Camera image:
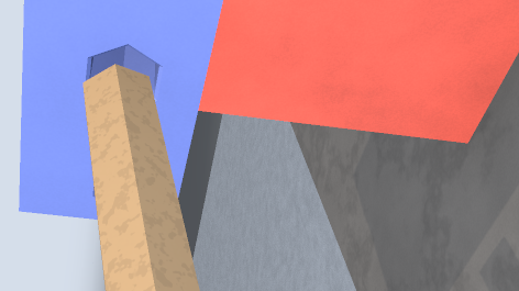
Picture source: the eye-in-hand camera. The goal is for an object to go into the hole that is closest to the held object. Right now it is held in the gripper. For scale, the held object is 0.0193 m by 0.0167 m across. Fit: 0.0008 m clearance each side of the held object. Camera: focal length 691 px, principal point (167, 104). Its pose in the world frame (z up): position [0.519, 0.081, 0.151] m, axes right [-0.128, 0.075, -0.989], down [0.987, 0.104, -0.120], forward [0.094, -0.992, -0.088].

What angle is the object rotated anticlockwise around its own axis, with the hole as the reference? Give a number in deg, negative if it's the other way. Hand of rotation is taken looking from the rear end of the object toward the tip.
9
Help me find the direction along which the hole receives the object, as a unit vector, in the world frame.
[-0.54, -0.84, 0.00]
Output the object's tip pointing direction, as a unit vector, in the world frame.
[-0.52, -0.84, 0.17]
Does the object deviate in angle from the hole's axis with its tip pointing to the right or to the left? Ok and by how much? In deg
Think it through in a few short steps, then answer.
Tip at (117, 94)
50 mm back along its center line: (143, 247)
If it were straight, that would be at (101, 247)
The difference has a component of 42.0 px to the right
At about 5.02 px/mm, that's 42.0 / 5.02 = 8.4 mm
Its rear end leans asin(8.4 / 50) = 10° that way, so its tip points to the left
=> Left, 10°
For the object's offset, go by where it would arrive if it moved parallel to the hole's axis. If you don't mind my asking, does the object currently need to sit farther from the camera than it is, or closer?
farther
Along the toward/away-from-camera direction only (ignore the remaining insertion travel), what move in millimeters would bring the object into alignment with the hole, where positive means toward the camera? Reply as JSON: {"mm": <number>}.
{"mm": -4.3}
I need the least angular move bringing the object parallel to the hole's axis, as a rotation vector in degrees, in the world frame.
[8, -5, 0]
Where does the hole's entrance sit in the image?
(123, 79)
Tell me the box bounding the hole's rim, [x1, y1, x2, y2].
[88, 49, 158, 108]
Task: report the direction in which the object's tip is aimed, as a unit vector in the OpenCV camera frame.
[-0.16, -0.62, 0.76]
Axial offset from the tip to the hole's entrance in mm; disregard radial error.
12.4 mm
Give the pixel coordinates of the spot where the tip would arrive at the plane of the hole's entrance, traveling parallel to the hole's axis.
(120, 66)
